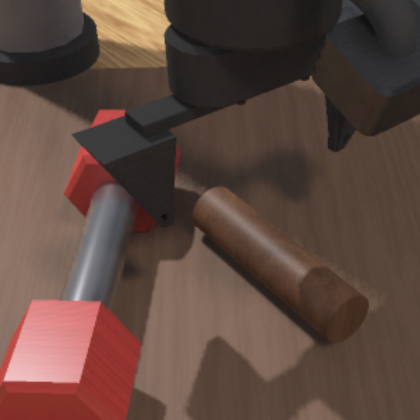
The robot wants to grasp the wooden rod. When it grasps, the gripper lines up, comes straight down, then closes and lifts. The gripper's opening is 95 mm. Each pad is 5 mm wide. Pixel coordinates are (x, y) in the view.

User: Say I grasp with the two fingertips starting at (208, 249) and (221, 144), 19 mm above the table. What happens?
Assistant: A finger catches its edge, and pushes it aside.
